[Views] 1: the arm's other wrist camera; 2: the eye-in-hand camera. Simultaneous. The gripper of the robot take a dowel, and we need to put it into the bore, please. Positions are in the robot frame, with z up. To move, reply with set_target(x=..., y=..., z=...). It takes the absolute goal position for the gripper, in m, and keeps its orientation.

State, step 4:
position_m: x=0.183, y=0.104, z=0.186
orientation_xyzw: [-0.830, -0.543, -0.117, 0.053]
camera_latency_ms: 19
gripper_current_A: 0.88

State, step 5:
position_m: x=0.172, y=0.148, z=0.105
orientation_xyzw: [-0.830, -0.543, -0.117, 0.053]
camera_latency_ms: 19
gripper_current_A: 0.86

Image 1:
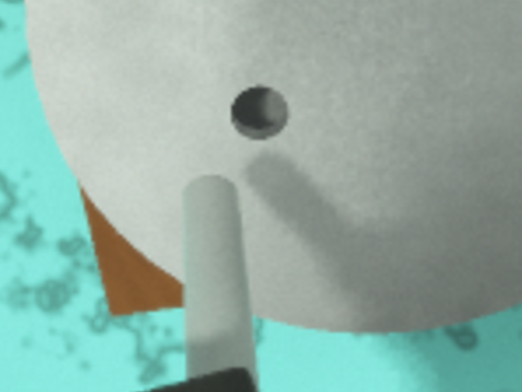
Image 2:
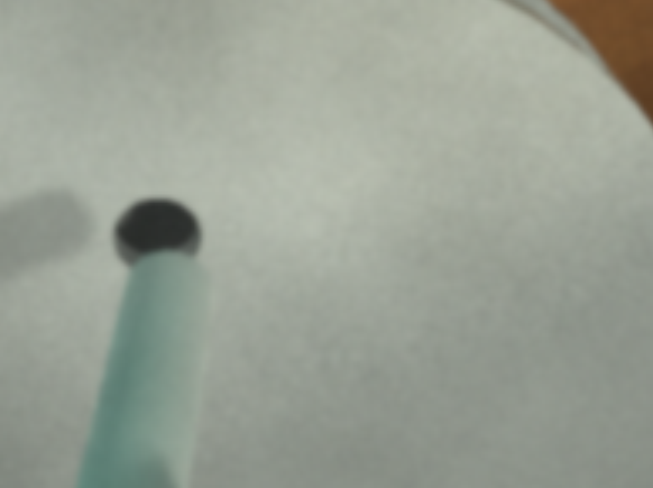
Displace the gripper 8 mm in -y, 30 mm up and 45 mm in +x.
set_target(x=0.217, y=0.140, z=0.135)

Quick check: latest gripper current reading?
0.86 A

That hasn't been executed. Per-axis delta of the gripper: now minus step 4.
x=-0.011, y=0.044, z=-0.081
